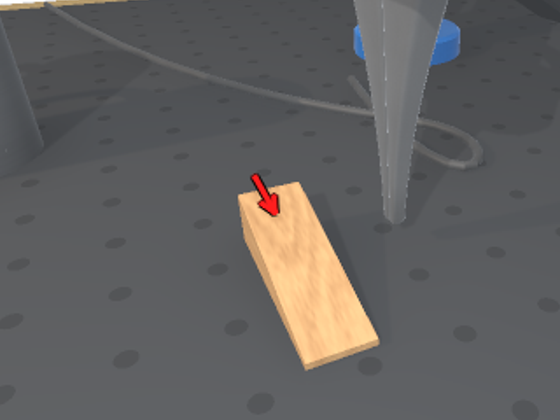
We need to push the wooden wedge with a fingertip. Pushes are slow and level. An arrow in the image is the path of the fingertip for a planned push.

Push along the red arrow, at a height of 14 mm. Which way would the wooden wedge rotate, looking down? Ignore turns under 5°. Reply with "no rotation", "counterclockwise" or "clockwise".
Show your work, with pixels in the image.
The push goes from (255, 176) to (274, 212).
In the image, it goes mostly down.
The center of mass is at (293, 255). Projected to the push's height, it's at (292, 243).
The push's line passes through the center of mass.
Pushing down, through the center of mass, slides it with almost no turn.
Answer: no rotation
